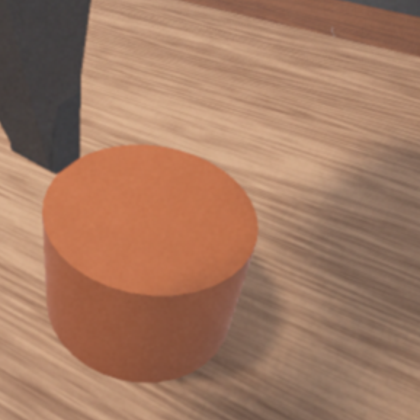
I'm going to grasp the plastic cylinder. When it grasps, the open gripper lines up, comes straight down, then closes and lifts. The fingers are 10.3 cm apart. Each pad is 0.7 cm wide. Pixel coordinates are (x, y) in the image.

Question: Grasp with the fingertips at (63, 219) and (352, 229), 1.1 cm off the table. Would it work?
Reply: No
